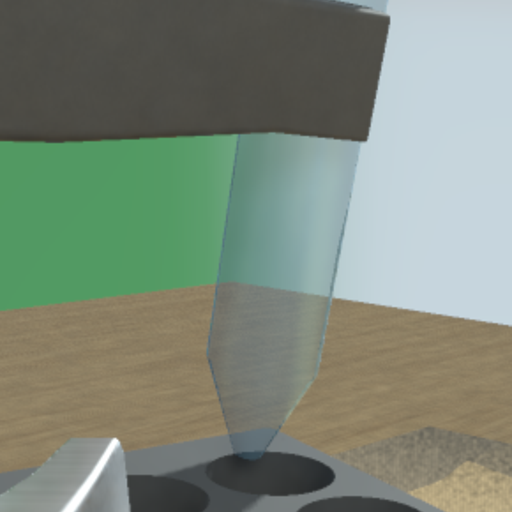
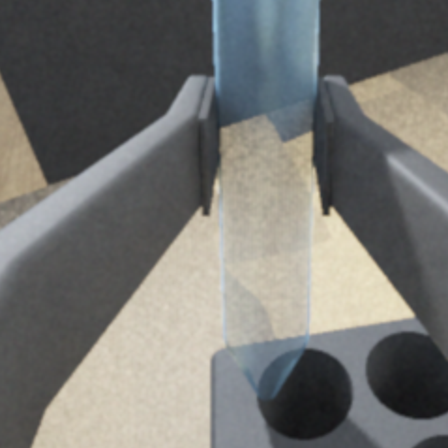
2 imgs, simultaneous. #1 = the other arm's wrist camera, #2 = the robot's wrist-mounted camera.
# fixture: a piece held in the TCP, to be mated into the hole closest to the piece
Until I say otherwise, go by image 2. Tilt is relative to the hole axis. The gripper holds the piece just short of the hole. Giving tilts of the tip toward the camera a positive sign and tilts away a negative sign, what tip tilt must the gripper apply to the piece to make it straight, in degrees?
-4°
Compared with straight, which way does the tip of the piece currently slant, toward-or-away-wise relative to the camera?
Toward the camera
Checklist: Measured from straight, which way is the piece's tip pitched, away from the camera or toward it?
The tip is pitched 4° toward the camera.
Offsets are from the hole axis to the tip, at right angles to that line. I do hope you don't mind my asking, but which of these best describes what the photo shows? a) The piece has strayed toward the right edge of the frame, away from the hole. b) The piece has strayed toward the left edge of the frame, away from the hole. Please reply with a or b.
b
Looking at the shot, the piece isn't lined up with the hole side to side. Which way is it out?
Left
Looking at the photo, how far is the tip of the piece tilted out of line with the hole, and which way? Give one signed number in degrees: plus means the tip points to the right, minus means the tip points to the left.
-7°
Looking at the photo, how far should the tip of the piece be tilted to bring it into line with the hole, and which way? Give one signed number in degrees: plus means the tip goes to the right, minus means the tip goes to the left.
7°
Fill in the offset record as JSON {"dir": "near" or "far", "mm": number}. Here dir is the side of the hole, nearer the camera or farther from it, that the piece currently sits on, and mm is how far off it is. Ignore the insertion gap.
{"dir": "far", "mm": 1.7}
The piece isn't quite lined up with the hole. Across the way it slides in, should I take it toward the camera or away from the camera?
toward
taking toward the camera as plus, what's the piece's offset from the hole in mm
-1.7 mm
